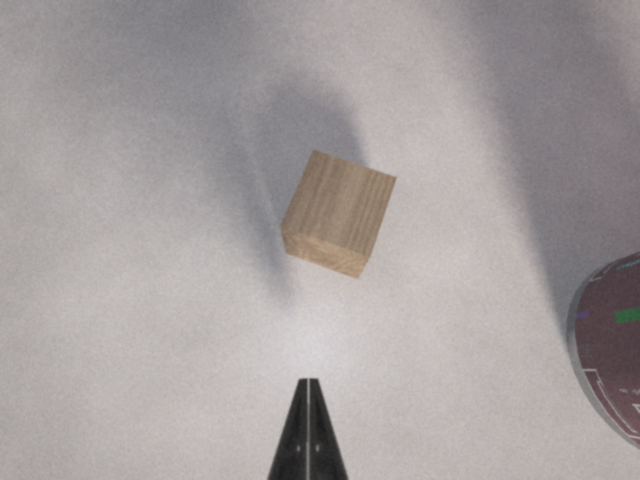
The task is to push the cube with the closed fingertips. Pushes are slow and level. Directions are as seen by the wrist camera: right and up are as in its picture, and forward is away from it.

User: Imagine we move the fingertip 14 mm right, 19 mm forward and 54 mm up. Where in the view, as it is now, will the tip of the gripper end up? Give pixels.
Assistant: [350, 211]

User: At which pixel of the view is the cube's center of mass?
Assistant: [336, 218]

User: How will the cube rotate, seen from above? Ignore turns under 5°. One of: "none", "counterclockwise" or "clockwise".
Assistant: counterclockwise

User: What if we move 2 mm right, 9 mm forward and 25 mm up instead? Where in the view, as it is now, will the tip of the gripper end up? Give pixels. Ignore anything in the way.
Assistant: [315, 302]

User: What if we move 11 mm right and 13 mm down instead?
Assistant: [347, 443]
